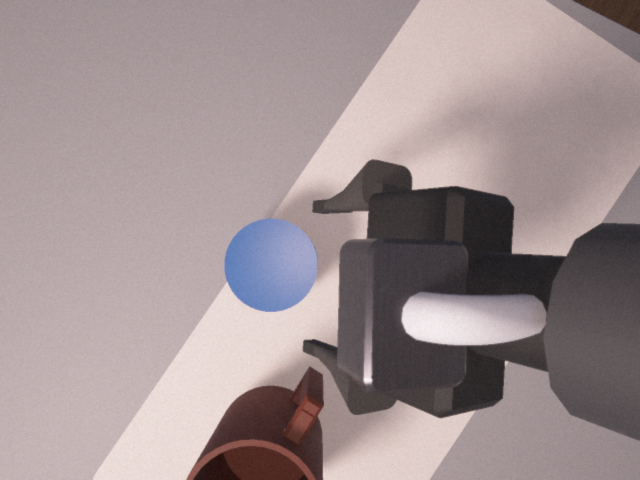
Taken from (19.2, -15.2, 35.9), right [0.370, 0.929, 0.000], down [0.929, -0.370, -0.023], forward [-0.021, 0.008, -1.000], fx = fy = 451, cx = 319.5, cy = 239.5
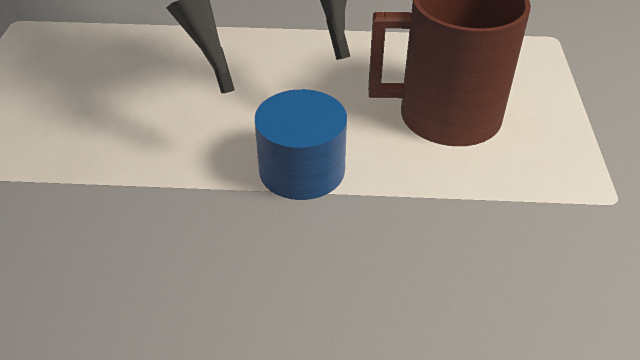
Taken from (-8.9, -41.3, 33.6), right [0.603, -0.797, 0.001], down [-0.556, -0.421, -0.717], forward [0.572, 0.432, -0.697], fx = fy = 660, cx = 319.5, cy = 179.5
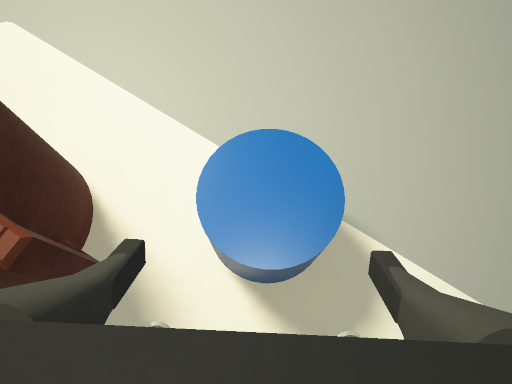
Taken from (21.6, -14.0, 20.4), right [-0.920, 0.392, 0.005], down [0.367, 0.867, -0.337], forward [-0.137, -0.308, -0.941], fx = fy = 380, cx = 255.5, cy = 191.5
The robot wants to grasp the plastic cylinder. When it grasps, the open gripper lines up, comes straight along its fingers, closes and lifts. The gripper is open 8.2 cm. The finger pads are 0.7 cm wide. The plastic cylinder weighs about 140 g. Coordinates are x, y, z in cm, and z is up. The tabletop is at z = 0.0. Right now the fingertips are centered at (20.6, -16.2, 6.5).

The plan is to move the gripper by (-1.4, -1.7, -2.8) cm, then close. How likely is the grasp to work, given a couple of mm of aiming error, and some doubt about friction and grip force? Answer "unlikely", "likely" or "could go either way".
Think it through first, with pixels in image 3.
Open fingertips: (181, 217) and (360, 225)
Their height above the table: 3.6 cm
Way in: clear.
The fingers overlap it by 1.9 cm from their tips.
Width at the pads: 6.2 cm
Once gripped, the pads press on it about 10° from head-on.
Weight: about 140 g
Center of mass: (268, 211)
The pads can hold that.
Answer: likely

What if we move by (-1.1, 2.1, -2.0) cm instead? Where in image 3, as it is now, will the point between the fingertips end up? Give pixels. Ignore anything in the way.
(301, 304)

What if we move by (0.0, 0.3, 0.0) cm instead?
(260, 263)

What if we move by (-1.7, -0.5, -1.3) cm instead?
(289, 235)

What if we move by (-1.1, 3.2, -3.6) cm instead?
(307, 329)
